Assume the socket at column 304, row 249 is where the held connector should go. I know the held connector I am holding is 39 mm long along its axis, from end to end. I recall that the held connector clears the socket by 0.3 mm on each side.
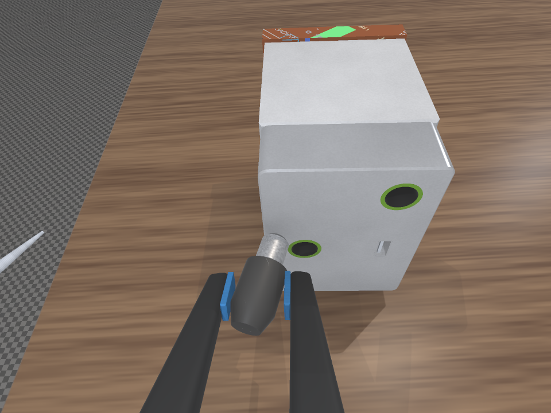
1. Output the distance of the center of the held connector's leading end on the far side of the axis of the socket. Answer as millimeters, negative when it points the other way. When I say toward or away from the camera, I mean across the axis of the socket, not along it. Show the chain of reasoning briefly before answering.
Leading end at [276, 238], socket at [304, 249]
Gap along the axis ≈ 4.1 mm
Pushed straight in, it lands at [276, 230]
Its miss has a component of 18.6 px to the near side
Scale that way ≈ 1.27 px/mm
Offset = 18.6 / 1.27 = 14.6 mm
Answer: -14.6
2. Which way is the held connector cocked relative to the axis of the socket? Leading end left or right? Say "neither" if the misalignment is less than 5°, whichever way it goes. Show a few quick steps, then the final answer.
Leading end at [276, 238]
30 mm back along its center line: [253, 305]
If it were straight, that would be at [275, 307]
The difference has a component of 21.9 px left
At about 2.74 px/mm, that's 21.9 / 2.74 = 8.0 mm
Its back end leans asin(8.0 / 30) = 15° that way, so its leading end points right
Answer: right
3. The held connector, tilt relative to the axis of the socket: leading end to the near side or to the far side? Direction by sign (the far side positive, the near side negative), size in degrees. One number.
-1
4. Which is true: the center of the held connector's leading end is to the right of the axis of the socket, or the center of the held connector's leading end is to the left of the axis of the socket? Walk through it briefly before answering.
Leading end at [276, 238], socket at [304, 249]
Gap along the axis ≈ 4.1 mm
Pushed straight in, it lands at [276, 230]
Its miss has a component of 27.4 px left
Scale that way ≈ 2.29 px/mm
Offset = 27.4 / 2.29 = 12.0 mm
Answer: left
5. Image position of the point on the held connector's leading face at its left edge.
[267, 236]
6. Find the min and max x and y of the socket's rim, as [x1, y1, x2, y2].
[291, 241, 317, 256]
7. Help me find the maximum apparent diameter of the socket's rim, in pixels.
26 px
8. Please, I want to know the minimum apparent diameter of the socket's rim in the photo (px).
14 px
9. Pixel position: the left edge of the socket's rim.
[291, 249]
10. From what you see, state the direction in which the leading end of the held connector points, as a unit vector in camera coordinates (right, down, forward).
[0.28, -0.76, 0.59]
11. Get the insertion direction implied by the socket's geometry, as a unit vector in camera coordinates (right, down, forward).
[0.02, -0.78, 0.63]
